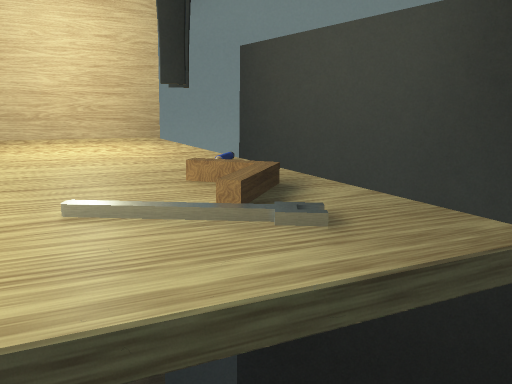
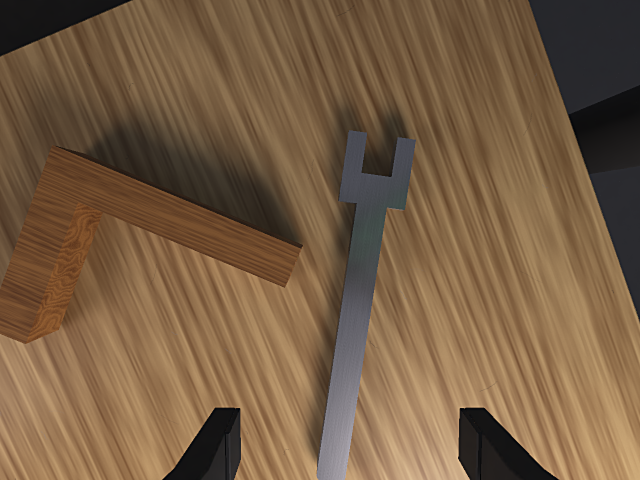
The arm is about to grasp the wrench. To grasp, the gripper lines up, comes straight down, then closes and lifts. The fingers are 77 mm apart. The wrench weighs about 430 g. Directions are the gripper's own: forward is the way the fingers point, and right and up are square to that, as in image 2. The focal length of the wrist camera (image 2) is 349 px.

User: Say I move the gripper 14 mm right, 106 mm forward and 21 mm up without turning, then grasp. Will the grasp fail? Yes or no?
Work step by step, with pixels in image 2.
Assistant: Open fingertips: (298, 302) and (416, 302)
Their height above the table: 6 mm
Way in: clear.
The fingers overlap it by 5 mm from their tips.
Width at the pads: 21 mm
Once gripped, the pads press on it head-on.
Weight: about 430 g
Center of mass: (356, 296), 4 mm horizontally from the middle of where it's gripped
The pads can hold that.
Answer: No

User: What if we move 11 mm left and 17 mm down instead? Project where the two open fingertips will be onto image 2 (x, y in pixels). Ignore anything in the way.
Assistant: (211, 478) and (426, 478)

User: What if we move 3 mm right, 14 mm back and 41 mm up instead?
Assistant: (237, 334) and (490, 334)
